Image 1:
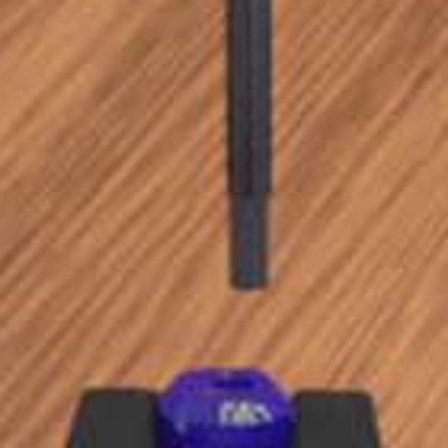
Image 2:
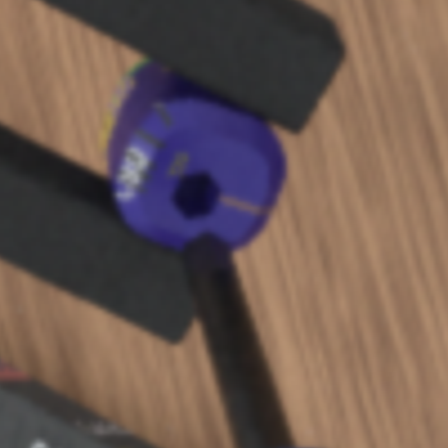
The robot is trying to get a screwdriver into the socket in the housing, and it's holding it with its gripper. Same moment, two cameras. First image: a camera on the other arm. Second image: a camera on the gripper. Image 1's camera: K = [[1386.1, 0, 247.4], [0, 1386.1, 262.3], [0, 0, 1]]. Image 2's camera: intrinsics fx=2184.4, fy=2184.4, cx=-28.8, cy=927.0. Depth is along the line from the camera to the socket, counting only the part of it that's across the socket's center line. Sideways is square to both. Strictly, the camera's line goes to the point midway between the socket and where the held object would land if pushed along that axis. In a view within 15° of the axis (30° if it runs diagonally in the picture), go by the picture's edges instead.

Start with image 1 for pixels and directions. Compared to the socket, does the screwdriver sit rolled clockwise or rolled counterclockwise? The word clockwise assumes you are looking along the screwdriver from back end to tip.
Counterclockwise

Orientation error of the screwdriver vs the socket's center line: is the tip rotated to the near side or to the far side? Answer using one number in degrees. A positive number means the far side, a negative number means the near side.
2

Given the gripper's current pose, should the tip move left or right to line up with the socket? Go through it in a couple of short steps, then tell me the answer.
Tip at [249, 285], socket at [233, 384]
Gap along the axis ≈ 10.9 mm
Pushed straight in, it lands at [249, 383]
Its miss has a component of 15.6 px right
Scale that way ≈ 9.15 px/mm
Offset = 15.6 / 9.15 = 1.7 mm
Answer: Left
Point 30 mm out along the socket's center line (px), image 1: [232, 108]
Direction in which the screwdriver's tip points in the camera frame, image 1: [0.00, 0.97, 0.24]
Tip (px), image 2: [205, 253]
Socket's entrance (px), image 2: [196, 195]
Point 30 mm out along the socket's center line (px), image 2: [244, 317]
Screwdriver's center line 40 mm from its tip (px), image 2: [261, 434]
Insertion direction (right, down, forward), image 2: [-0.06, -0.62, 0.78]
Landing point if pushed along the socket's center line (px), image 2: [189, 211]

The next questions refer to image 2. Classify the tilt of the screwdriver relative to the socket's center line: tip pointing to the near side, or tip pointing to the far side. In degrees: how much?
Far side, 2°
